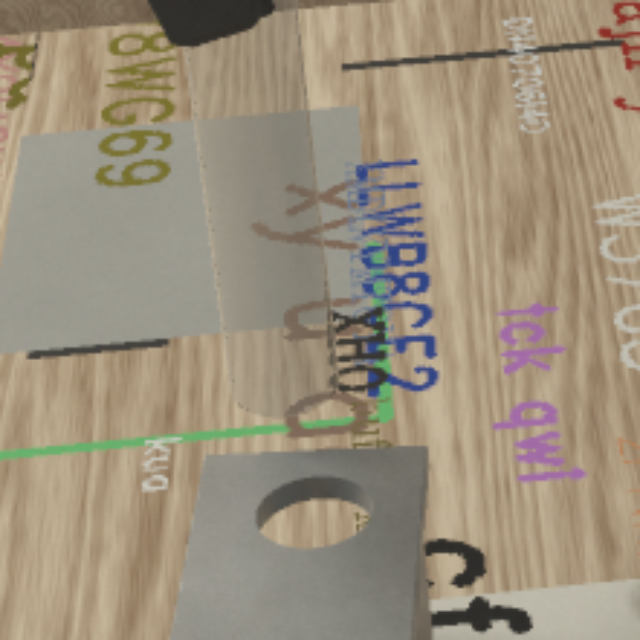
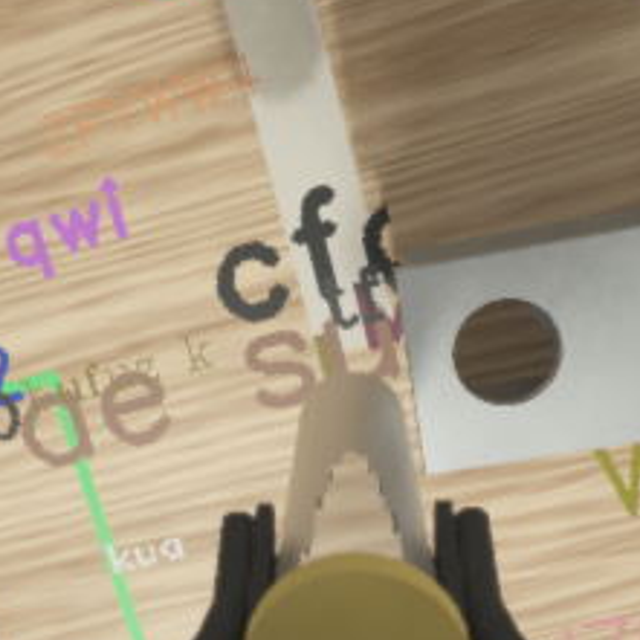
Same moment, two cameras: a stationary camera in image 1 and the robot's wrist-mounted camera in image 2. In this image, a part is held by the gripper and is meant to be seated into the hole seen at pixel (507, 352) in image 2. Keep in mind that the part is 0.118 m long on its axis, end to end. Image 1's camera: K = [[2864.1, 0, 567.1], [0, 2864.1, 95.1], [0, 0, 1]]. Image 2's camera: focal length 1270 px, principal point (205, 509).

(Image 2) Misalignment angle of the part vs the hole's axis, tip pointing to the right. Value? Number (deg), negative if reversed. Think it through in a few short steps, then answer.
Tip at (352, 422)
50 mm back along its center line: (353, 495)
If it were straight, that would be at (353, 495)
The difference has a component of 0.0 px to the right
At about 6.51 px/mm, that's 0.0 / 6.51 = 0.0 mm
Its back end leans asin(0.0 / 50) = 0° that way
Answer: 0
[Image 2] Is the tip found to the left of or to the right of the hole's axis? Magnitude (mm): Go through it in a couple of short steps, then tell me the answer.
Tip at (352, 422), hole at (507, 352)
Gap along the axis ≈ 4.9 mm
Pushed straight in, it lands at (351, 416)
Its miss has a component of 152.0 px to the left
Scale that way ≈ 5.24 px/mm
Offset = 152.0 / 5.24 = 29.0 mm
Answer: 29.0 mm left
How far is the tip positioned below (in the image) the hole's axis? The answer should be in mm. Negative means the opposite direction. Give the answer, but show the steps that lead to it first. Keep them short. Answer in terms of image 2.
Tip at (352, 422), hole at (507, 352)
Gap along the axis ≈ 4.9 mm
Pushed straight in, it lands at (351, 416)
Its miss has a component of 66.8 px toward the bottom of the picture
Scale that way ≈ 5.11 px/mm
Offset = 66.8 / 5.11 = 13.1 mm
Answer: +13.1
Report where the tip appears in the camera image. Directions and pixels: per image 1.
(285, 389)
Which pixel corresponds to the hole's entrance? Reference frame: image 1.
(314, 511)
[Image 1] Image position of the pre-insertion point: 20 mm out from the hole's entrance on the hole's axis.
(303, 418)
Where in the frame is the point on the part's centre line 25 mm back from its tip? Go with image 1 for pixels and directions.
(271, 275)
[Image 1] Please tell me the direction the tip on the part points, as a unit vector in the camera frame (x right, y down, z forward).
[0.06, 0.87, 0.48]
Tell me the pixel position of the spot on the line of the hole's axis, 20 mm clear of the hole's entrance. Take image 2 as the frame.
(521, 372)
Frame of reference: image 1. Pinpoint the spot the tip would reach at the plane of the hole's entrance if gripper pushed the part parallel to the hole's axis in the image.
(288, 411)
